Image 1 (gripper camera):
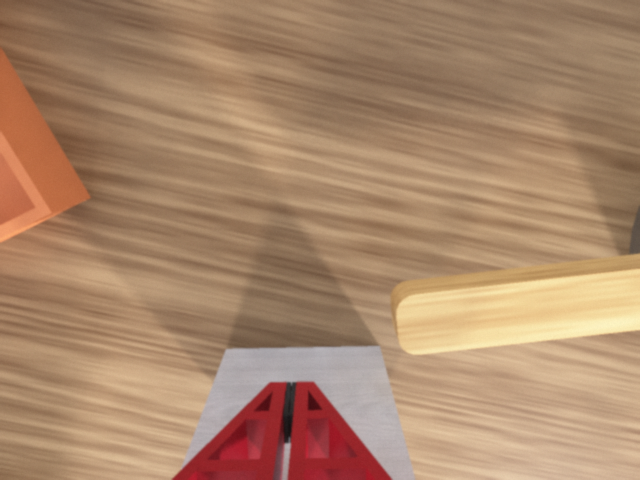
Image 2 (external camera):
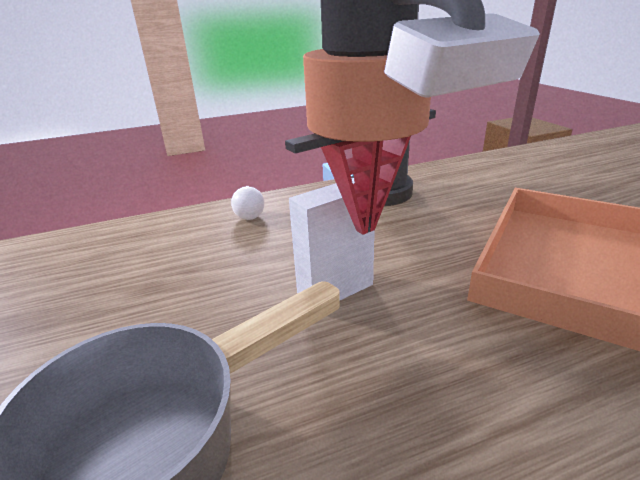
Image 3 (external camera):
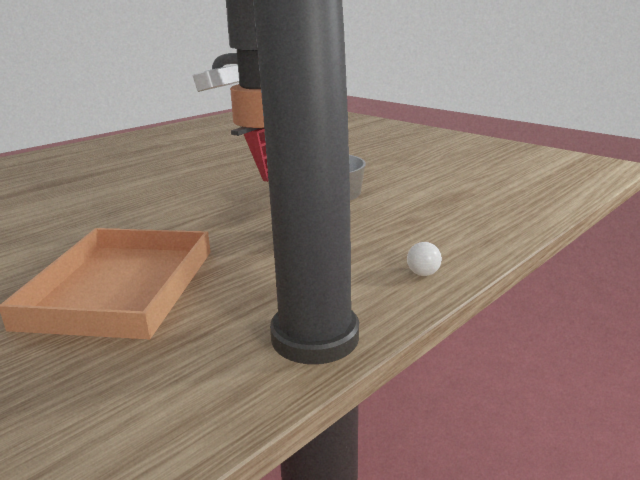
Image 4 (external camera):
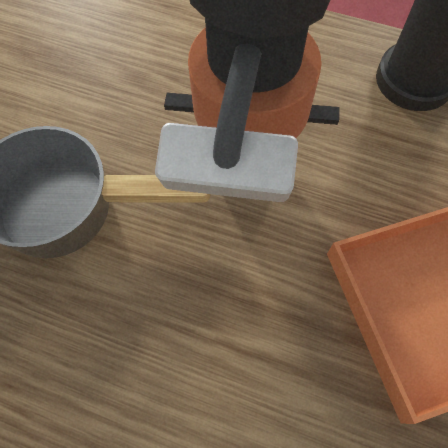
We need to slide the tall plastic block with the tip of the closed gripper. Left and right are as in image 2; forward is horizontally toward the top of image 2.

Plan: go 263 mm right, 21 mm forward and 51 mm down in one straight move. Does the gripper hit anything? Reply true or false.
false
